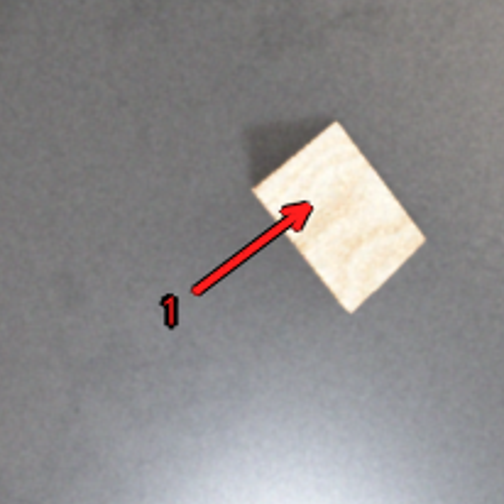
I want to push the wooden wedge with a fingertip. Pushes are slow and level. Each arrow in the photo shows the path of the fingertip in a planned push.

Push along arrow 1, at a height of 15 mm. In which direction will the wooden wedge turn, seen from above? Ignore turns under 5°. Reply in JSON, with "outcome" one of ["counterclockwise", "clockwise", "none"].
{"outcome": "clockwise"}
